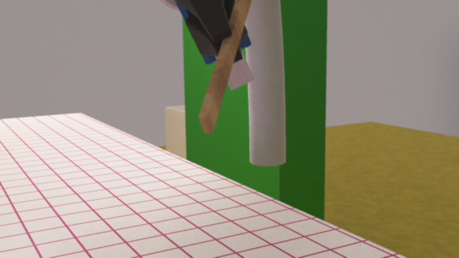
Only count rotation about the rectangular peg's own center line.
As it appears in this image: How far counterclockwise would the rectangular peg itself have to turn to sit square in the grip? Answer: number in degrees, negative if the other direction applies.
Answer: 8

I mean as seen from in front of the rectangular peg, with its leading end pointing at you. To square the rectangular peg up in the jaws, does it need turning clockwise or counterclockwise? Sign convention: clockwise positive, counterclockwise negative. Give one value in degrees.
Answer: -8

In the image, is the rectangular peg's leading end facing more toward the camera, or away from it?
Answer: toward

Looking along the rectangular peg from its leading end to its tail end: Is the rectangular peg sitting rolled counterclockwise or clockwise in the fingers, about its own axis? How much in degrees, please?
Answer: 8 degrees clockwise
